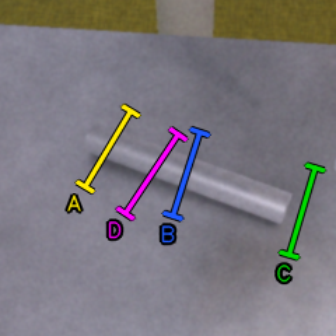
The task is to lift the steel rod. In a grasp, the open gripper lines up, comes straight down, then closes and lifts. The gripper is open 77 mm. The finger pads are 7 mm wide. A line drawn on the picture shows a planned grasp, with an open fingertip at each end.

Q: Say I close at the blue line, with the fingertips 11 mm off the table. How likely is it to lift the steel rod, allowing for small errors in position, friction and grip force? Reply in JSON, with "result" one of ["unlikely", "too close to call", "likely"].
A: {"result": "likely"}
